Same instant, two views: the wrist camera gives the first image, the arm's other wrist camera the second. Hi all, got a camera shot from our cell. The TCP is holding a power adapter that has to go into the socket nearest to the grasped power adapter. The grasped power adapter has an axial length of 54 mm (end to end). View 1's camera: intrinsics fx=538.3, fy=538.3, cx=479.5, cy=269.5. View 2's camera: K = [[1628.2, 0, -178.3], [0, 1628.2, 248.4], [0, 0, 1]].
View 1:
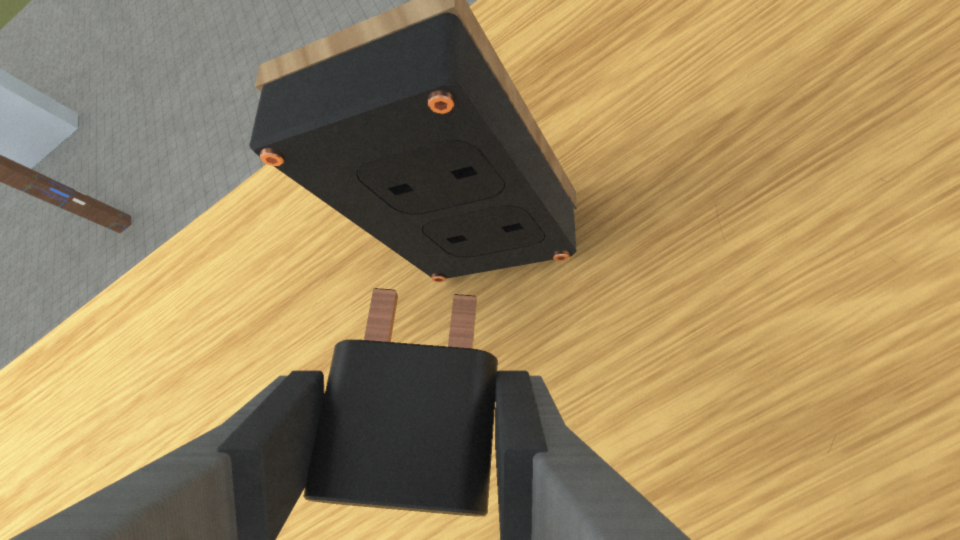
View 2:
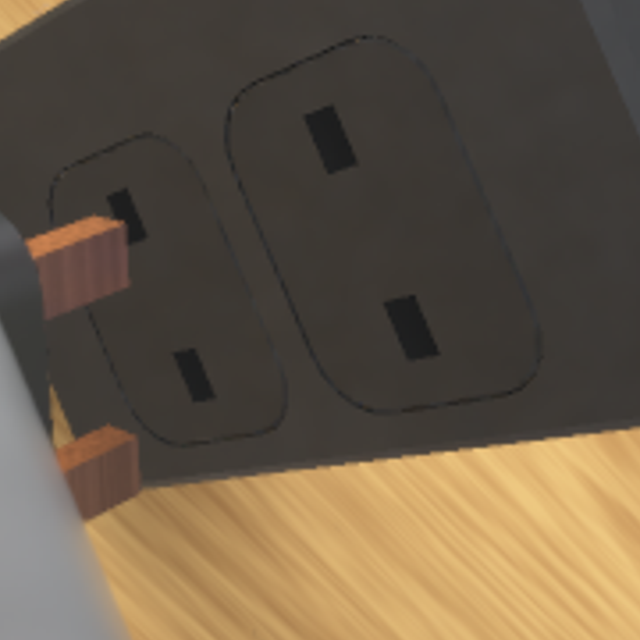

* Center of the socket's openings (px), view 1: [431, 181]
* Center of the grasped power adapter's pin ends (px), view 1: [425, 294]
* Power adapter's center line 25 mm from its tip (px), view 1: [413, 383]
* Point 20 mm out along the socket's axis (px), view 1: [428, 240]
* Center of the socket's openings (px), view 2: [370, 234]
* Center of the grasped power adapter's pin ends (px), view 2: [122, 355]
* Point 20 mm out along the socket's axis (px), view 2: [240, 297]
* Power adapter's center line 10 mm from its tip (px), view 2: [46, 388]
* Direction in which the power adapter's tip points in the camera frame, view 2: [0.80, -0.27, 0.53]
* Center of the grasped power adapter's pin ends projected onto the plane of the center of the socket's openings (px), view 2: [371, 234]
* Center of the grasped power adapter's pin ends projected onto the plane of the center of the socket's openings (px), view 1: [431, 181]
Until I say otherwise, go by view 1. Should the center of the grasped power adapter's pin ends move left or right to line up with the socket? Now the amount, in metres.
0.0000 m
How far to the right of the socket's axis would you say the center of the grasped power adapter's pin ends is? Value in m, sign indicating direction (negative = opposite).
0.0000
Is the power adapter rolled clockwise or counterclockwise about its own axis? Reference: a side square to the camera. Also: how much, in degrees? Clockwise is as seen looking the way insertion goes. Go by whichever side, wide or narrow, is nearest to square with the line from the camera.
8.1° counterclockwise
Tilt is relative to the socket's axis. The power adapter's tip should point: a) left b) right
a
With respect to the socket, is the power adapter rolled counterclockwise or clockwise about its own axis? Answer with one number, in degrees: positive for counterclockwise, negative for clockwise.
-25.4
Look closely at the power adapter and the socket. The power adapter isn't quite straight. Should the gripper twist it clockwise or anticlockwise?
anticlockwise
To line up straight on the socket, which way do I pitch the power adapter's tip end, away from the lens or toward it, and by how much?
Toward the lens, 2.4°
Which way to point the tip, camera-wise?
Toward the camera.
